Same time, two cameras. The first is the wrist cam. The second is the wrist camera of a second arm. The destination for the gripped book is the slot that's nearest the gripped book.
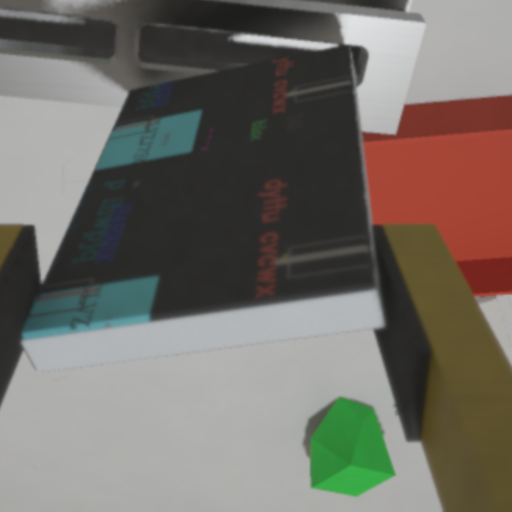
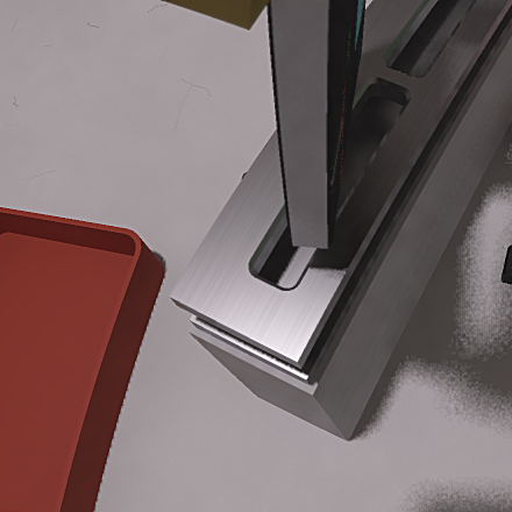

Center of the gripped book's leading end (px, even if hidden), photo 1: (239, 81)
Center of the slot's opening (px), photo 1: (251, 56)
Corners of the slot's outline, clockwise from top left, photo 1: (139, 25), (367, 49), (358, 86), (137, 63)
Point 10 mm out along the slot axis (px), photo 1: (252, 72)
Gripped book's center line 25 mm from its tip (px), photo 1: (231, 124)
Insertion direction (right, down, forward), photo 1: [-0.01, -0.56, 0.83]
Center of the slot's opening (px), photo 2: (333, 173)
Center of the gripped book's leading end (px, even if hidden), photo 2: (328, 136)
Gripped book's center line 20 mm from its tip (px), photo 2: (328, 81)
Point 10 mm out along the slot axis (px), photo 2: (331, 153)
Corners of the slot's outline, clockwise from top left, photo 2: (372, 78), (410, 93), (291, 289), (249, 269)
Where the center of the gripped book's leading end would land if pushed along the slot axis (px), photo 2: (330, 159)
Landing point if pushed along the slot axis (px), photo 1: (238, 64)

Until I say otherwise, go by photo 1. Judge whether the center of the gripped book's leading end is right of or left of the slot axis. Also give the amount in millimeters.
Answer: 4 mm left

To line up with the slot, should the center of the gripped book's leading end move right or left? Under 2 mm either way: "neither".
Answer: Right

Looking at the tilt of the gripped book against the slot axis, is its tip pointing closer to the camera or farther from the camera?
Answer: Farther

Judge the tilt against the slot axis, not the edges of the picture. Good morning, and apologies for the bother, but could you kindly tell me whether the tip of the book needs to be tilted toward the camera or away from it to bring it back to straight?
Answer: Toward

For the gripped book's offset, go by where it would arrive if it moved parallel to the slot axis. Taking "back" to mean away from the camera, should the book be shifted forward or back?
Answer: forward

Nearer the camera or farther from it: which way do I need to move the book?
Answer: Nearer the camera.

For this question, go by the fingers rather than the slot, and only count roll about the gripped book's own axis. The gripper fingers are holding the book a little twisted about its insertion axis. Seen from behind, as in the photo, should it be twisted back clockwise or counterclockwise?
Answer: Clockwise

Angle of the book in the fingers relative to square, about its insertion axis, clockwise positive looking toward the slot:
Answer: -15°

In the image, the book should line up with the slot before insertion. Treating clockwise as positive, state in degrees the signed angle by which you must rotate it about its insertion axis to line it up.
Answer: +22°

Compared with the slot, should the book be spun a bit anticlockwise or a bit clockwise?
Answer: clockwise

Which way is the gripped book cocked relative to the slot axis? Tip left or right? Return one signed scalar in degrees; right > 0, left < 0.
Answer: 6

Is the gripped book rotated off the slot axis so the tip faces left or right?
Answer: Right

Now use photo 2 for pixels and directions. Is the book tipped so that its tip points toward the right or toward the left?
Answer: Its tip points toward the left.
